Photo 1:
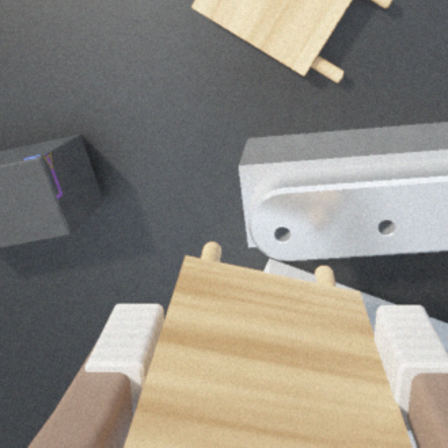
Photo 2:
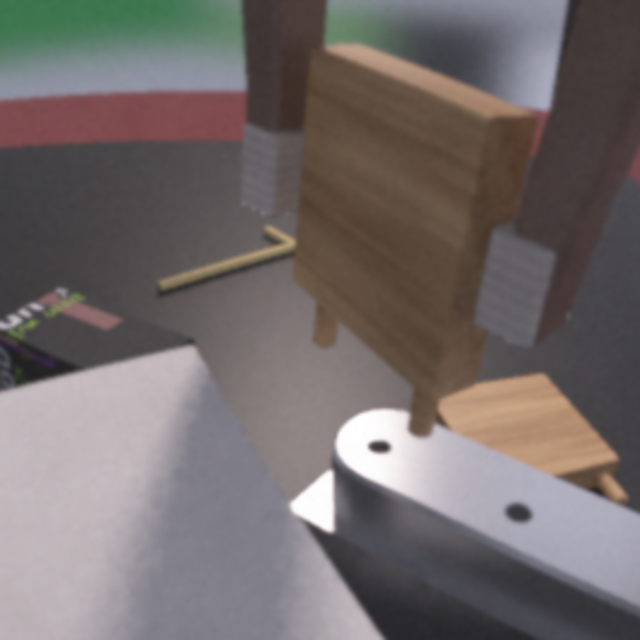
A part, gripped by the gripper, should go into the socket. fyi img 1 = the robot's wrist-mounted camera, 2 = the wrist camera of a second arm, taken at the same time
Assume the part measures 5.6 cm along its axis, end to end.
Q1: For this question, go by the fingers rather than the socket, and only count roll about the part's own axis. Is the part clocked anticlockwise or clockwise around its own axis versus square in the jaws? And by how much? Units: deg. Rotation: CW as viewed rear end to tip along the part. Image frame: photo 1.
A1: clockwise, 13°
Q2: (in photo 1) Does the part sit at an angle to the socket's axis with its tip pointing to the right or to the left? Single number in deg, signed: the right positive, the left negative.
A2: -4
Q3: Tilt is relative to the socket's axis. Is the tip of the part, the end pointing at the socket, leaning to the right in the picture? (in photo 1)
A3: No
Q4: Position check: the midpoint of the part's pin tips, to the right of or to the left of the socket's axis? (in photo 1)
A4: left
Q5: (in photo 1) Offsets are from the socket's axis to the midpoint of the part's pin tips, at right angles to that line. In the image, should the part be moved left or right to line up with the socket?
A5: Right
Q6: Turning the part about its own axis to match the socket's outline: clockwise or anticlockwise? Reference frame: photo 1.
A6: anticlockwise
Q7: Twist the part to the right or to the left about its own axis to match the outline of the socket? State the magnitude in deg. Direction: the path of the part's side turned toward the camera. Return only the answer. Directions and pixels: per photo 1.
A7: left, 20°
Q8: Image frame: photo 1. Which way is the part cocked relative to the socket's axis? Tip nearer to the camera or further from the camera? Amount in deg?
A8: 0°
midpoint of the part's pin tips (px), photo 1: (268, 260)
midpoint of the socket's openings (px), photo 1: (334, 231)
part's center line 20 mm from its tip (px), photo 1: (269, 314)
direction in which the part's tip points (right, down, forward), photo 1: [-0.02, -0.25, 0.97]
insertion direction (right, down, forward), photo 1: [0.04, -0.25, 0.97]
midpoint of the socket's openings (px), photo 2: (446, 478)
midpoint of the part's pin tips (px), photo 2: (368, 384)
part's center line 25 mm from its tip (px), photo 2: (385, 261)
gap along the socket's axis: 12.8 mm
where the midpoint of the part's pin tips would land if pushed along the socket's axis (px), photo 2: (364, 439)
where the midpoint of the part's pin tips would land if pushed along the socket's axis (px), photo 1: (271, 235)
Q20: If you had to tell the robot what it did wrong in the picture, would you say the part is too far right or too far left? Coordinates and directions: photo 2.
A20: I'd say it's too far left.
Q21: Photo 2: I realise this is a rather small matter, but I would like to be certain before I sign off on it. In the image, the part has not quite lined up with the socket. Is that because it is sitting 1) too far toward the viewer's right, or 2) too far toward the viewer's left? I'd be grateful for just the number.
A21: 2
